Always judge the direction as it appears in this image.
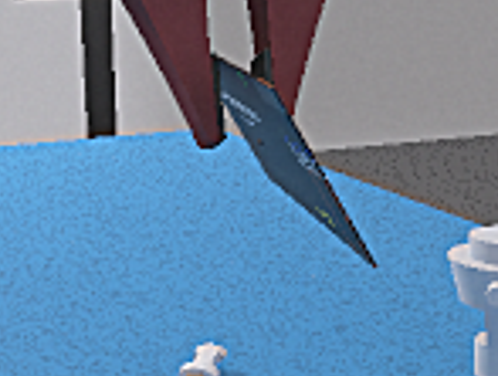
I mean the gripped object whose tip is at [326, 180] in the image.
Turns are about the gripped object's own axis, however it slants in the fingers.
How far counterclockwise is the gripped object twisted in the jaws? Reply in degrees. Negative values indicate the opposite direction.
30
